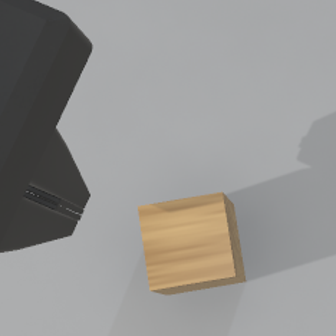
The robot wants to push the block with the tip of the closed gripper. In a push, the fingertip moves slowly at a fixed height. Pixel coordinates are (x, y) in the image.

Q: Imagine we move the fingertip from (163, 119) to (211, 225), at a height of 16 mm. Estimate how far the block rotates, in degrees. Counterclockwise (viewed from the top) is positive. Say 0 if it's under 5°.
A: -32
